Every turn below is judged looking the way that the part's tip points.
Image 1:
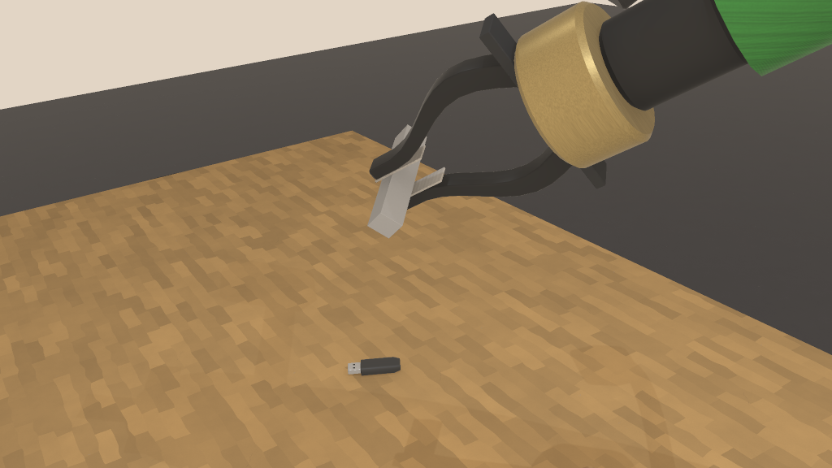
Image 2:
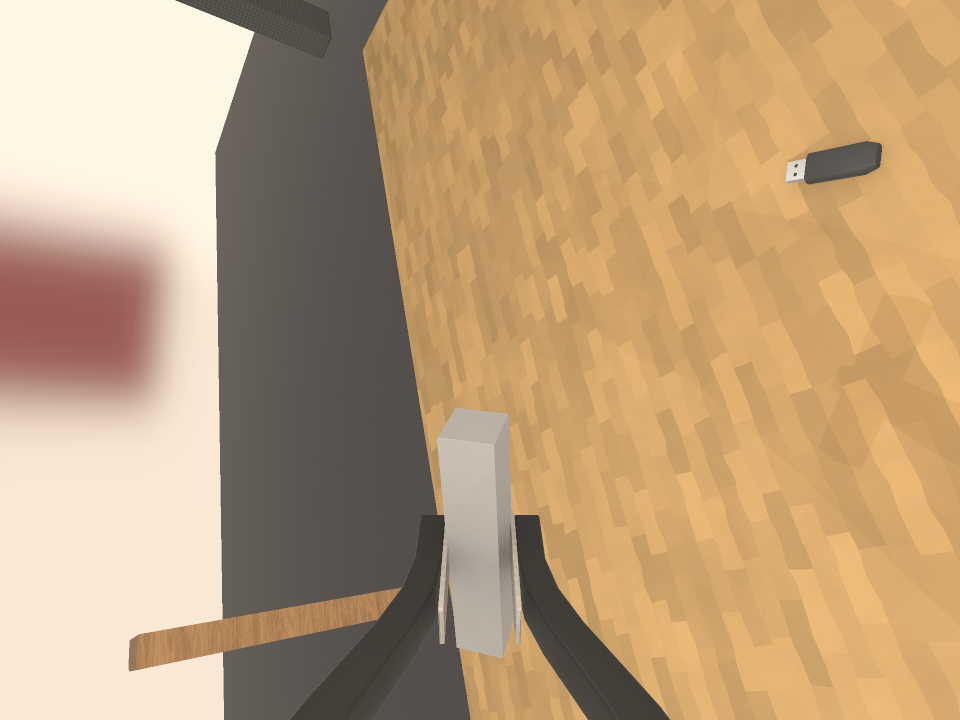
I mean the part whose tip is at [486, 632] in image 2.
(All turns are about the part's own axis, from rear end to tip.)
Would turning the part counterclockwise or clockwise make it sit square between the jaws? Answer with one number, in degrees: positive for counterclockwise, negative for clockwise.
16
